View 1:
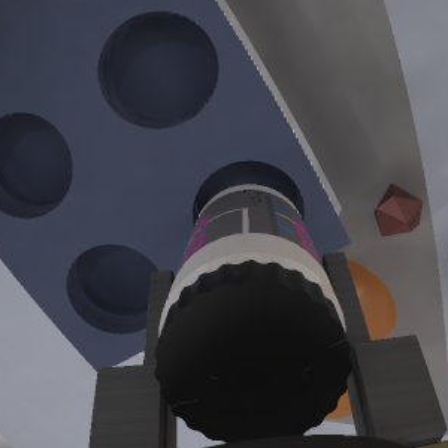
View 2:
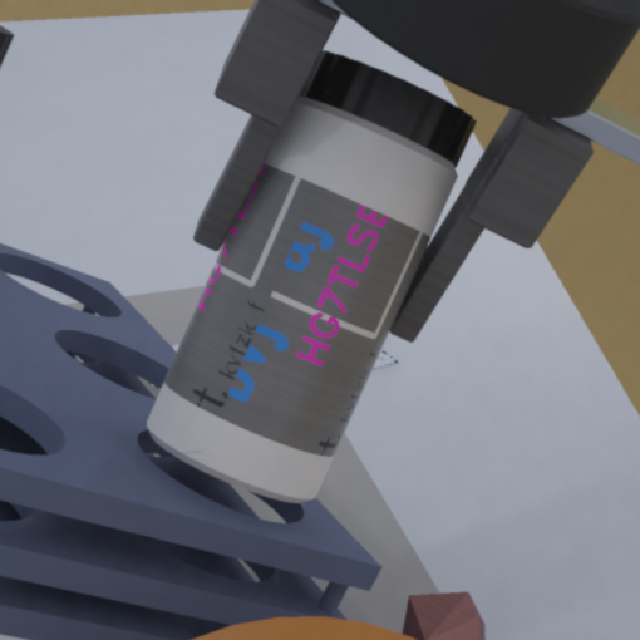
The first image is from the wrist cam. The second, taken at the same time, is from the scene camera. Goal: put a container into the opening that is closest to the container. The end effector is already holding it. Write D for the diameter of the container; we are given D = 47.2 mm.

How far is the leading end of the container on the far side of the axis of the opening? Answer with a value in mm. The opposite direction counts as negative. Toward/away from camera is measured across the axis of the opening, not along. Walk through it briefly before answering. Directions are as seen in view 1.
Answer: View 1: leading end at (249, 237), opening at (248, 215)
View 2: leading end at (228, 466), opening at (221, 474)
Let g be the gap along the axis, d the offset away from view 1's camera, and s the offset to the right in view 1
s ≈ -1.0 mm
In view 1 it looks 9.6 mm out along the axis: 0.34 g + 0.94 d + 0.01 s = 9.6
In view 2 it looks 2.8 mm out along the axis: 0.96 g - 0.27 d + 0.05 s = 2.8
Solving: g = 5.3 mm, d = 8.3 mm
Answer: 8.3
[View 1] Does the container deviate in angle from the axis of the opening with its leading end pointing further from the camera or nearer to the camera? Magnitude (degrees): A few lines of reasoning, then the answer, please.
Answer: If it were straight, the container would be seen about 23° from end-on
It's seen about 17° from end-on
Its rear end leans 23 - 17 = 6° nearer to the camera, so its leading end points further from the camera
Answer: 6° further
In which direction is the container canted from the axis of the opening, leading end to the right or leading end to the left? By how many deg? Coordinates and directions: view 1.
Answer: 2° right
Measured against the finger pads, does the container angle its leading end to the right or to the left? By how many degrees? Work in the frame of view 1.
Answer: 2° right
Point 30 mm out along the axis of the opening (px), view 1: (252, 242)
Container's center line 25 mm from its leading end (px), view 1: (250, 257)
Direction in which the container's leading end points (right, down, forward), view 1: [0.00, -0.40, 0.92]
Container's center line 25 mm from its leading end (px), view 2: (267, 377)
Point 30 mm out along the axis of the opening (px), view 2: (271, 374)
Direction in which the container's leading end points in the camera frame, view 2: [-0.40, 0.91, 0.10]
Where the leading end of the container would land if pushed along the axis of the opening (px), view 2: (219, 484)
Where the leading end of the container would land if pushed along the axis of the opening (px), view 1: (248, 233)
